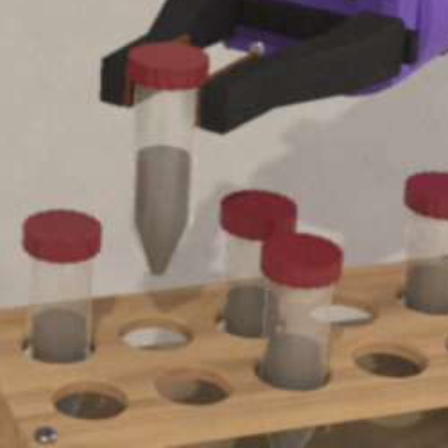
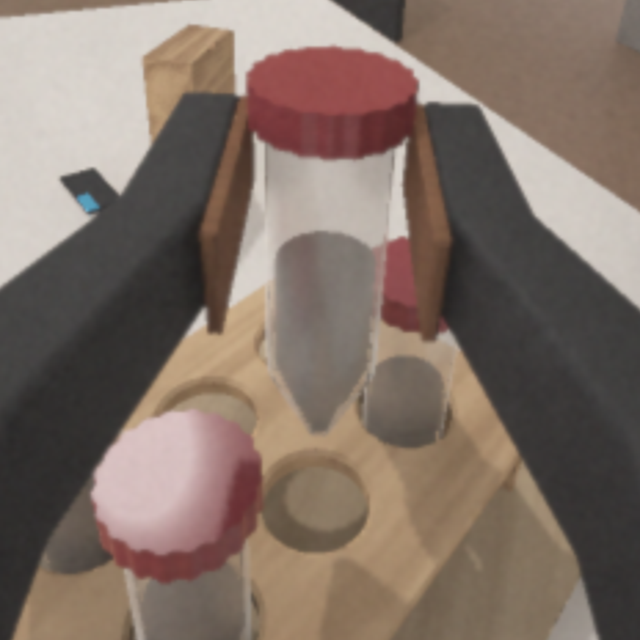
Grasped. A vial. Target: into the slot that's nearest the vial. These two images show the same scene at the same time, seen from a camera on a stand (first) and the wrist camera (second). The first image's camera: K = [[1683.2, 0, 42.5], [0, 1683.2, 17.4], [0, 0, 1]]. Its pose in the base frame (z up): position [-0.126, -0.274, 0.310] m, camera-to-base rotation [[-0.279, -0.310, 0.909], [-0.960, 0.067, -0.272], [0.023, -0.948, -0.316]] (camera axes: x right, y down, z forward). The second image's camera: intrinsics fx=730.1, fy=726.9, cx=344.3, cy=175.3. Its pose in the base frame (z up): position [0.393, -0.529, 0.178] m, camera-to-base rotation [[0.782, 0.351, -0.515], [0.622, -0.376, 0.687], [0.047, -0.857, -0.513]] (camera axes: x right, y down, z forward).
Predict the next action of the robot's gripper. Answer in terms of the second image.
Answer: It's lined up and straight, so guide it straight in.
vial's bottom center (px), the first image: (157, 274)
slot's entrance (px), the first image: (156, 331)
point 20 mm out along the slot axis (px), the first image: (159, 276)
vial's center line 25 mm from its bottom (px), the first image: (161, 203)
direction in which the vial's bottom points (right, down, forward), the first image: [-0.03, 0.95, 0.32]
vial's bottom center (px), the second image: (318, 426)
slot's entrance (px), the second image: (315, 498)
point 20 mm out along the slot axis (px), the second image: (318, 434)
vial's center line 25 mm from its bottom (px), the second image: (322, 333)
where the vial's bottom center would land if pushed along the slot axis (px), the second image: (315, 494)
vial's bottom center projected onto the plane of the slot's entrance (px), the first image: (154, 332)
